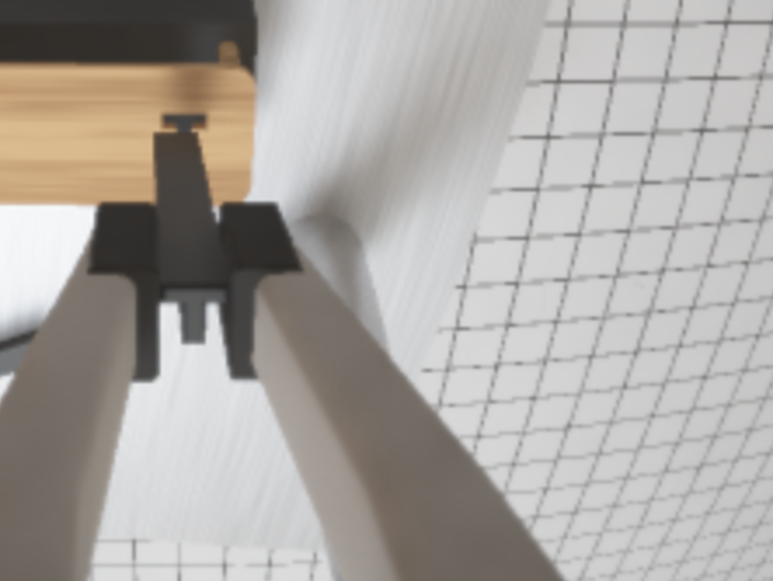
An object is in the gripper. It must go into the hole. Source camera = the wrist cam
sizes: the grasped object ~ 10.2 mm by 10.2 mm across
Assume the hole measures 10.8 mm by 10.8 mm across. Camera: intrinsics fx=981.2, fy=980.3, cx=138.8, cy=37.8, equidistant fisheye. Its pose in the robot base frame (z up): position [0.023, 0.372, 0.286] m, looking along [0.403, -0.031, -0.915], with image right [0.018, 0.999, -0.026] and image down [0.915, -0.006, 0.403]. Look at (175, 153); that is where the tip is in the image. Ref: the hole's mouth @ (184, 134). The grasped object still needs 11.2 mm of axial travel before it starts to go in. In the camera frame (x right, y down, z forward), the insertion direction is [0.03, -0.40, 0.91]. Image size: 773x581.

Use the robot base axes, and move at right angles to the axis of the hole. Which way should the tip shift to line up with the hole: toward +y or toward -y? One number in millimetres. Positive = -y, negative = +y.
-2.4
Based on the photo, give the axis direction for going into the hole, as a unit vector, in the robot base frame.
[0.00, 0.00, -1.00]
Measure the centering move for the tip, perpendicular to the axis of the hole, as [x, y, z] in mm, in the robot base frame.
[1.6, 2.4, 0.0]
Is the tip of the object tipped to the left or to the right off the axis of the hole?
Left
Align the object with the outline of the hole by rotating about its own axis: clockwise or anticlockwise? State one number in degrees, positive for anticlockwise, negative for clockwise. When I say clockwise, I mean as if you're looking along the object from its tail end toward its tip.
0
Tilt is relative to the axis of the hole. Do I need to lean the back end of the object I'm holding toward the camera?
No.
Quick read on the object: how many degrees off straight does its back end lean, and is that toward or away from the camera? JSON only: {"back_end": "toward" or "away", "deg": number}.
{"back_end": "toward", "deg": 13}
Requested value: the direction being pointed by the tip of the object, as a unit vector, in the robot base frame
[0.23, -0.03, -0.97]
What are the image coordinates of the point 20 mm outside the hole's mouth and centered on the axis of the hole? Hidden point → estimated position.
(186, 179)
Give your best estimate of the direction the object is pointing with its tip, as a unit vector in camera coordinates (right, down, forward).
[0.00, -0.18, 0.98]
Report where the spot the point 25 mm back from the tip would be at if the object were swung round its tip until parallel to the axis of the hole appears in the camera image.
(175, 214)
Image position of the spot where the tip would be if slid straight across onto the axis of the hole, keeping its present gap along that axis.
(185, 158)
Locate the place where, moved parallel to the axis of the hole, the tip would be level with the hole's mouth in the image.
(174, 129)
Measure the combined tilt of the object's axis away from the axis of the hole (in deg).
13
